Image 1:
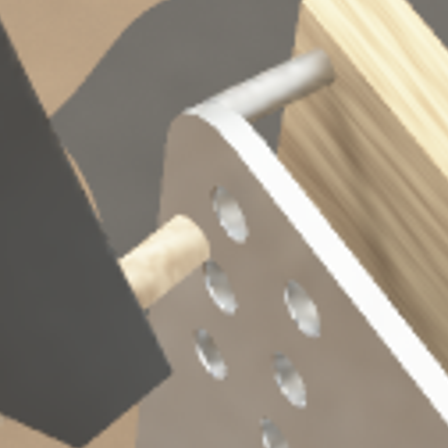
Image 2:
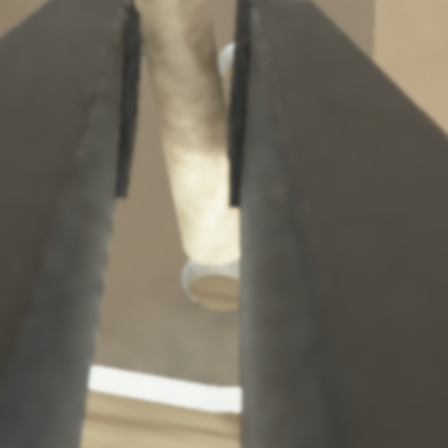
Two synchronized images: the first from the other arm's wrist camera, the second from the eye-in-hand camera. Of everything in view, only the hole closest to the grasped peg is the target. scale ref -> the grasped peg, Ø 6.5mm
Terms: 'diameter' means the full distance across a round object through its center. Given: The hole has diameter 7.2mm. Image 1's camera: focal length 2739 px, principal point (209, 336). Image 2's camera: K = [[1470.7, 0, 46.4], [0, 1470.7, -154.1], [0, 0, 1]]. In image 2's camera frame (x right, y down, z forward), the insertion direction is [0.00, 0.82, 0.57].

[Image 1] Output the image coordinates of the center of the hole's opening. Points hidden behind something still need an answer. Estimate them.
(229, 213)
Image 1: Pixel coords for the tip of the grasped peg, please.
(192, 237)
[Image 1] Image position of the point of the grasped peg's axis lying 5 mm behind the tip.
(163, 260)
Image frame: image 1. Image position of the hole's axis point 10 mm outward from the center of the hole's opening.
(161, 246)
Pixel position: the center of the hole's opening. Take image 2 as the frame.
(220, 279)
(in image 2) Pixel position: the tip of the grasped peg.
(216, 240)
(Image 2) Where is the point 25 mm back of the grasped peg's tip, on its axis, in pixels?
(179, 45)
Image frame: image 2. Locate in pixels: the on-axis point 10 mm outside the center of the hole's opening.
(227, 212)
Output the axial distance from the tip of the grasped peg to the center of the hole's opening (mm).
6 mm
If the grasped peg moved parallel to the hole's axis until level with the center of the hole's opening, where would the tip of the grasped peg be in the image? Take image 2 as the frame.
(212, 280)
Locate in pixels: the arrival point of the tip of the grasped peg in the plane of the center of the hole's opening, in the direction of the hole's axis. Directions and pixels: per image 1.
(233, 217)
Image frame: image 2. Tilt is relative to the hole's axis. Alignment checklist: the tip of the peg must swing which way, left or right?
left
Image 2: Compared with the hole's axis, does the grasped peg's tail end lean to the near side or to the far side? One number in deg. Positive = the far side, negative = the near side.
2
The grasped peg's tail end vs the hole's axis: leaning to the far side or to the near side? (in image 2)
far side
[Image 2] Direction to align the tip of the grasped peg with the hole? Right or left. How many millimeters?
right, 1 mm
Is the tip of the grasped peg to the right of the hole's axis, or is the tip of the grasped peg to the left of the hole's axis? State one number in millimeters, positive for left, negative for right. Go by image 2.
1
